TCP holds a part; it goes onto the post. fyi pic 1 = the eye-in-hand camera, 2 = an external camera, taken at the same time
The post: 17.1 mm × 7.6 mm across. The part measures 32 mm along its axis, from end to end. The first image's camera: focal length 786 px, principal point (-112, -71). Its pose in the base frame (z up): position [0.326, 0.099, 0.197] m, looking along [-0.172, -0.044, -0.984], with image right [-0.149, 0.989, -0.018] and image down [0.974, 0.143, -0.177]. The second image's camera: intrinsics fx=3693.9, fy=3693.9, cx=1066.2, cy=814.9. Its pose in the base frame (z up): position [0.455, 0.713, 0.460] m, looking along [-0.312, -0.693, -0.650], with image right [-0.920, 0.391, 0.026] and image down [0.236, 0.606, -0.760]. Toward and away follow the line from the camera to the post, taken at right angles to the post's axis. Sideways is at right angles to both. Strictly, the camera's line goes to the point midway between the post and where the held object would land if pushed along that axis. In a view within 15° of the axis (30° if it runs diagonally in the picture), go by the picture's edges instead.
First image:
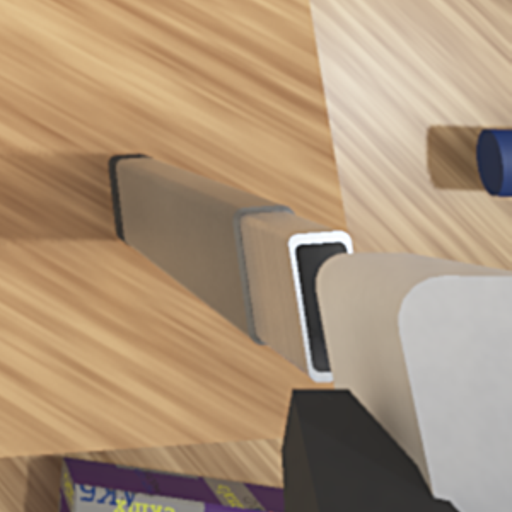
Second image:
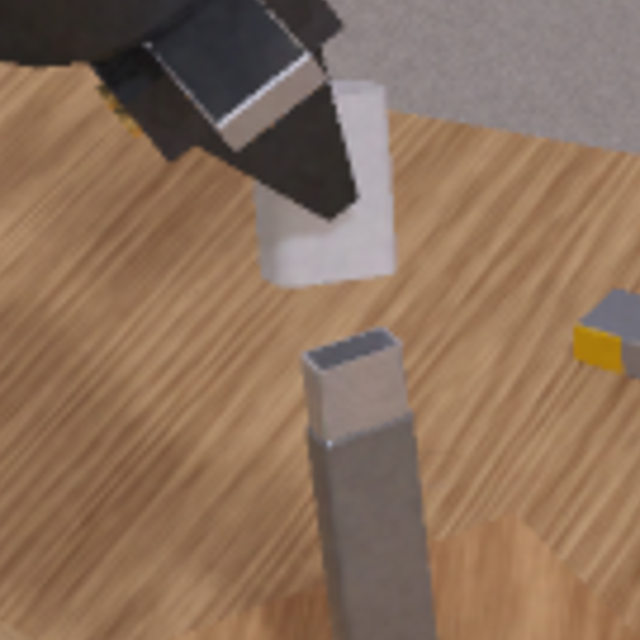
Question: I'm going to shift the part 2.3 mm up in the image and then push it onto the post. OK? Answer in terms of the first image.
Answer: No. Swing the part's tail end 18.8° away from the camera, pivoting on its leading end. Then make that move, and push it straight on.
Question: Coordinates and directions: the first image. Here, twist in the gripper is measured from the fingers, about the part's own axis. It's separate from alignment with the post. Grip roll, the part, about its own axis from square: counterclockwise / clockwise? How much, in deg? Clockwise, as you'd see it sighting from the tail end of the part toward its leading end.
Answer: counterclockwise, 0.9°
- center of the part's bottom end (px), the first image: (400, 370)
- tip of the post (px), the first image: (329, 306)
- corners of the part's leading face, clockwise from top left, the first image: (309, 252), (445, 252), (505, 505), (353, 493)
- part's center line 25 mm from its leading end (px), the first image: (494, 431)
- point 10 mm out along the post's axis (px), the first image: (377, 332)
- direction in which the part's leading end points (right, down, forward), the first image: [0.30, 0.32, 0.90]
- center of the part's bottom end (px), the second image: (329, 274)
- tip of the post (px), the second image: (350, 349)
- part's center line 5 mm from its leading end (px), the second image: (327, 246)
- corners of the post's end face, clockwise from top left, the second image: (297, 354), (383, 324), (403, 344), (317, 374)
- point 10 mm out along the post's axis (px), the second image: (345, 301)
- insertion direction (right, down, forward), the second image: [-0.03, 0.76, 0.65]
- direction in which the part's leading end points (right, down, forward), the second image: [-0.01, 0.93, 0.37]
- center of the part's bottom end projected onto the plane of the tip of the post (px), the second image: (338, 349)
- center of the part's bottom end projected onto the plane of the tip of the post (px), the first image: (322, 322)
